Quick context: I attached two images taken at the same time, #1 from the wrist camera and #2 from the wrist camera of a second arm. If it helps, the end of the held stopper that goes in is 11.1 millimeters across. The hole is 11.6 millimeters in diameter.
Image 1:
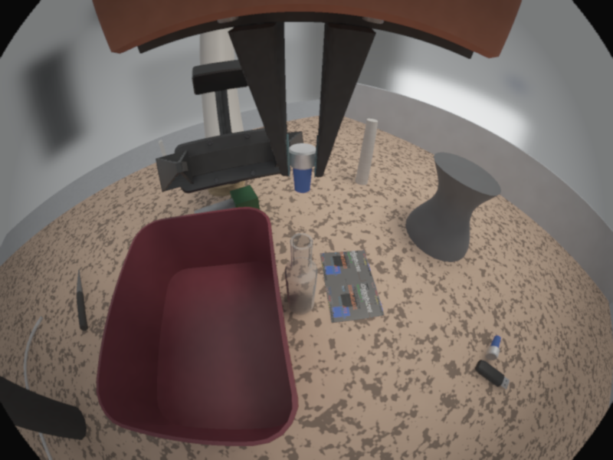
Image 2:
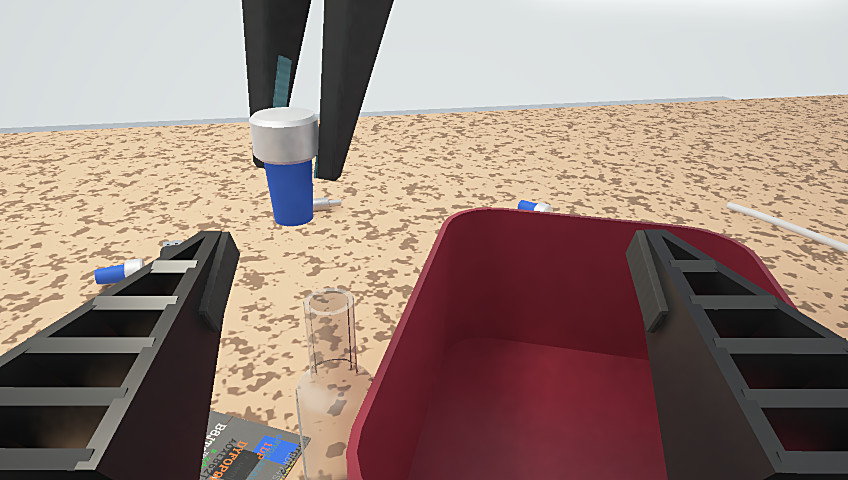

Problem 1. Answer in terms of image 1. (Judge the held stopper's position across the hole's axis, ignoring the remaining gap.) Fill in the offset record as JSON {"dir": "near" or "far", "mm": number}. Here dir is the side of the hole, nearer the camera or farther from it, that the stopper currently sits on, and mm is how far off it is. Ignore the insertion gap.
{"dir": "far", "mm": 12.7}

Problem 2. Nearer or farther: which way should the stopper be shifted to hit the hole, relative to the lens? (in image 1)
Nearer

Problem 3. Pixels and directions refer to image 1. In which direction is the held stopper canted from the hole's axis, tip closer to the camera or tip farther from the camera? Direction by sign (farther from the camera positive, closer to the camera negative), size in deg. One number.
-1

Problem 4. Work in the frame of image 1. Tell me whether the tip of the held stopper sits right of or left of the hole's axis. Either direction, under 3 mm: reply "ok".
ok

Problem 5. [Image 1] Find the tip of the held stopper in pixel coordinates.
[302, 188]

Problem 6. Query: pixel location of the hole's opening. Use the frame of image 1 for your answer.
[301, 241]

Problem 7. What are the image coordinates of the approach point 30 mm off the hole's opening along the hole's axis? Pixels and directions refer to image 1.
[301, 204]

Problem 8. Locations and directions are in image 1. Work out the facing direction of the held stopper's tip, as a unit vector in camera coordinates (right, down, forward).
[-0.02, 0.72, 0.69]

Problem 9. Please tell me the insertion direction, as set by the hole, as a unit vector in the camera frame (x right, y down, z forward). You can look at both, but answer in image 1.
[-0.02, 0.71, 0.70]

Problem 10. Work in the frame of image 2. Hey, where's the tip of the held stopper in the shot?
[294, 218]

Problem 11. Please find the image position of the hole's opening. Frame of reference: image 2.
[328, 300]

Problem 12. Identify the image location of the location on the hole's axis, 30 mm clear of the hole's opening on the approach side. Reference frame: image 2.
[322, 208]

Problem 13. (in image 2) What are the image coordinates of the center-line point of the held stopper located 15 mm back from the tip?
[288, 161]

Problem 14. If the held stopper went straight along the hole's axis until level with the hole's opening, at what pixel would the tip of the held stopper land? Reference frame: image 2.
[304, 323]

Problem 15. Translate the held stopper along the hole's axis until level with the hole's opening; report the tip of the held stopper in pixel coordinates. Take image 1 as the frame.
[301, 227]
